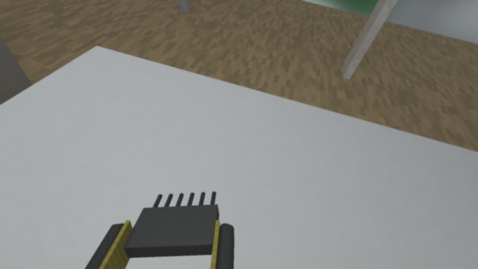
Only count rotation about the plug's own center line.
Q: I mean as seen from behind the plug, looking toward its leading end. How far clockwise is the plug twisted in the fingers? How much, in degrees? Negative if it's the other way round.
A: -4
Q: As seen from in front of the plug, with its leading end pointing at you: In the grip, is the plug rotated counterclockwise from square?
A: no
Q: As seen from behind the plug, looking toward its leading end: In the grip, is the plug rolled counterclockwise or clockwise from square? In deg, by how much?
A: counterclockwise, 4°
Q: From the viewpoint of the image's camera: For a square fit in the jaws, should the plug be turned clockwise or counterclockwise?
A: clockwise
